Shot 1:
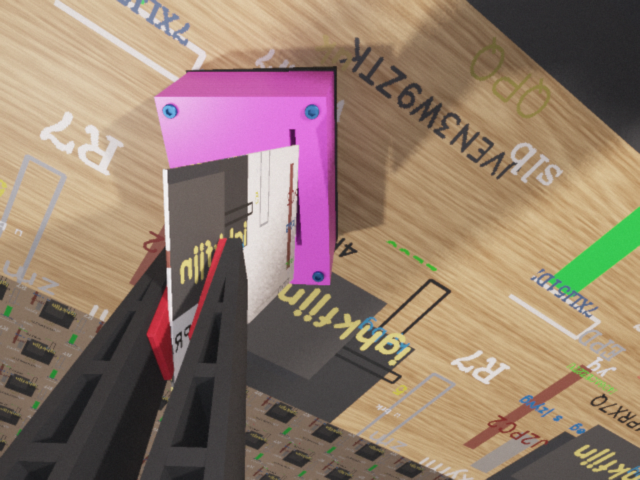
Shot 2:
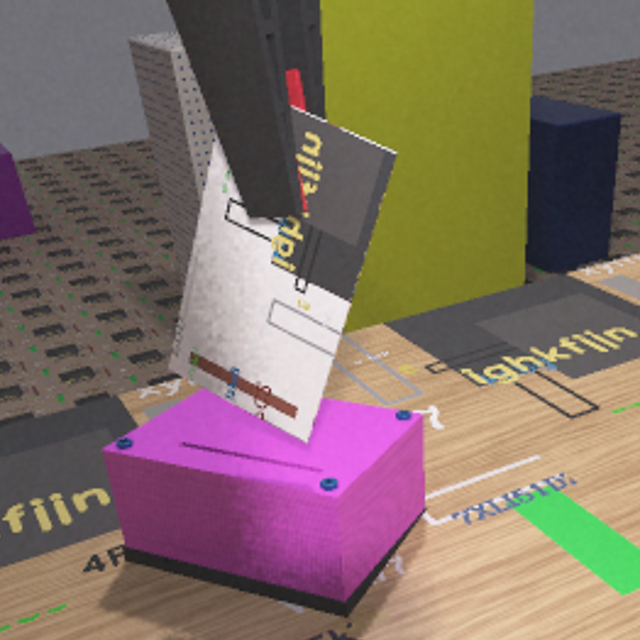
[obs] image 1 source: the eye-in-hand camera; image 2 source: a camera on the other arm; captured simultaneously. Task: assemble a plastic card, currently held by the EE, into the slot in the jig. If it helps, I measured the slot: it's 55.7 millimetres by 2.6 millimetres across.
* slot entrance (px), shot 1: (295, 191)

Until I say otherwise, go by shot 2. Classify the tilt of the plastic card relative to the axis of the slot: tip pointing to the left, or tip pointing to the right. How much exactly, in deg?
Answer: left, 21 deg

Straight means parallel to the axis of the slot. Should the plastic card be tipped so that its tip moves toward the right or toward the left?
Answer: Its tip should move toward the right.
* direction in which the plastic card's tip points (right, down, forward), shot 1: [0.28, -0.25, 0.93]
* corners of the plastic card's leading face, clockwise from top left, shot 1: (296, 148), (299, 148), (293, 275), (291, 275)
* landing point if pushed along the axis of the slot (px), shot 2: (244, 459)
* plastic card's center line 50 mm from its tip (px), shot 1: (239, 248)
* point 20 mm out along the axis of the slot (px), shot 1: (288, 215)
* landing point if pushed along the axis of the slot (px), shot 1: (301, 192)
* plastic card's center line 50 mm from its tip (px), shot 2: (276, 249)

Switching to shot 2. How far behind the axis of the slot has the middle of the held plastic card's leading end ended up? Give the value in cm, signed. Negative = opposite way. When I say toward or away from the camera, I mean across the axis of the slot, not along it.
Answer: -0.19

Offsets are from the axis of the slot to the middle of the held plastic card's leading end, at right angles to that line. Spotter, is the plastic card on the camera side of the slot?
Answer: Yes
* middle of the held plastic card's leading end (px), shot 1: (295, 214)
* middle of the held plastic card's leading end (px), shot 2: (236, 405)
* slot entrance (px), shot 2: (248, 456)
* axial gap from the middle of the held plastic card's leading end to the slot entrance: 1.91 cm
